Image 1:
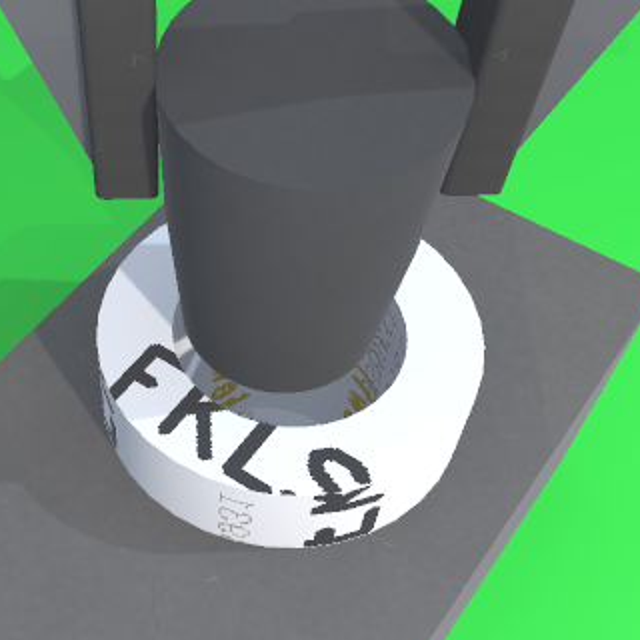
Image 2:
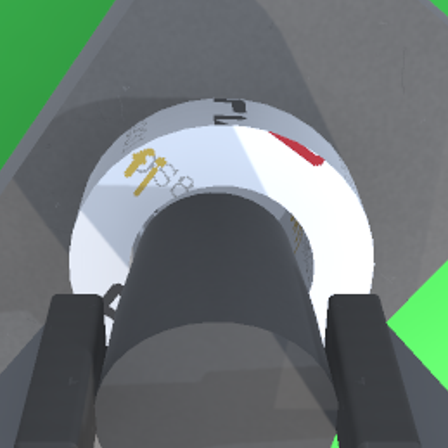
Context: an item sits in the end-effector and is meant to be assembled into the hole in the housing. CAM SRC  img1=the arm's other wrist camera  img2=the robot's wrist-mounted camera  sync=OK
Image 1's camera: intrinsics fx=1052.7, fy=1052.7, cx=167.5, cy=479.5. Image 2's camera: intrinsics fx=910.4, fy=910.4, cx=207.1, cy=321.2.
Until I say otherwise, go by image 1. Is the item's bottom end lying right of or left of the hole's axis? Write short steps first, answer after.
Leading end at [279, 310], hole at [289, 330]
Gap along the axis ≈ 0.8 mm
Pushed straight in, it lands at [278, 316]
Its miss has a component of 12.1 px left
Scale that way ≈ 11.22 px/mm
Offset = 12.1 / 11.22 = 1.1 mm
Answer: left
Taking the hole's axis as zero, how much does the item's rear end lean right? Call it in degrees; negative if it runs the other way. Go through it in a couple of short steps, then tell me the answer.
Leading end at [279, 310]
20 mm back along its center line: [303, 144]
If it were straight, that would be at [302, 130]
The difference has a component of 2.6 px right
At about 13.81 px/mm, that's 2.6 / 13.81 = 0.2 mm
Its rear end leans asin(0.2 / 20) = 1° that way, so its leading end points left
Answer: 1
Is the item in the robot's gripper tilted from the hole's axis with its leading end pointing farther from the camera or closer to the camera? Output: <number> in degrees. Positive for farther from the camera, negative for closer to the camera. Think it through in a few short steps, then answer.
If it were straight, the item would be seen about 41° from end-on
It's seen about 37° from end-on
Its rear end leans 41 - 37 = 4° closer to the camera, so its leading end points farther from the camera
Answer: 4
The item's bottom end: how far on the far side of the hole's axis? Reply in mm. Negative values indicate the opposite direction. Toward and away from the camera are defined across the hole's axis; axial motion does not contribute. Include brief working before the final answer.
Image 1: leading end at [279, 310], hole at [289, 330]
Image 2: leading end at [214, 262], hole at [221, 272]
Let g be the gap along the axis, d the offset away from image 1's camera, and s the offset to the right in image 1
s ≈ -1.1 mm
In image 1 it looks 1.6 mm out along the axis: 0.64 g + 0.77 d + 0.01 s = 1.6
In image 2 it looks -1.1 mm out along the axis: 0.47 g - 0.87 d + 0.18 s = -1.1
Solving: g = 0.8 mm, d = 1.5 mm
Answer: 1.5
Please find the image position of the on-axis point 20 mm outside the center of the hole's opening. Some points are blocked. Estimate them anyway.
[314, 153]
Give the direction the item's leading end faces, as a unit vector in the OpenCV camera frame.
[0.01, 0.46, 0.89]
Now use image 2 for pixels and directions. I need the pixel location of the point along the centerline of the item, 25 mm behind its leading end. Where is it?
[216, 409]
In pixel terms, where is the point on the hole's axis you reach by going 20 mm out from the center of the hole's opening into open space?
[224, 371]
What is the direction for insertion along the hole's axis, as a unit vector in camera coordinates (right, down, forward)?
[0.00, -0.52, 0.86]
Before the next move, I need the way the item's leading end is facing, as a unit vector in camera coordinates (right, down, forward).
[0.00, -0.57, 0.82]
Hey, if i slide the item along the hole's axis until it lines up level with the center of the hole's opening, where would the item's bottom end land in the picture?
[214, 259]
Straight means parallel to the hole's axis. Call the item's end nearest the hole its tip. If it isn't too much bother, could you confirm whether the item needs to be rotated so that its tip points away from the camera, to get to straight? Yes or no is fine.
Yes
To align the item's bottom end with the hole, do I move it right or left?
right
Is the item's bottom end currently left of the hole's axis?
yes
